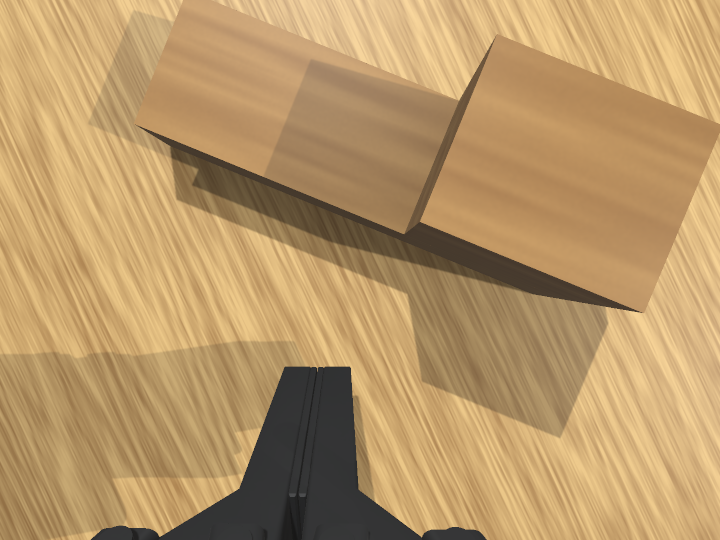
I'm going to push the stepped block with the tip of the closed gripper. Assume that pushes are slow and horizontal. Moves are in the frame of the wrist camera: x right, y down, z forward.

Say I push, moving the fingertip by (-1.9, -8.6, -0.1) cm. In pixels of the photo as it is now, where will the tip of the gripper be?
(229, 1)

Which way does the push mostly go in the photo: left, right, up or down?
up

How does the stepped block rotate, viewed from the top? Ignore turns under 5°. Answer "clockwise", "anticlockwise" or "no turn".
clockwise

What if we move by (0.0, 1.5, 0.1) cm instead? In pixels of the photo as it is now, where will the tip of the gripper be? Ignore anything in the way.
(319, 464)

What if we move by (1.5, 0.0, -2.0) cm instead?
(394, 433)

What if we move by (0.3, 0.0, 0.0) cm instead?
(332, 401)

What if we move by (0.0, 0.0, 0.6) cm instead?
(321, 391)
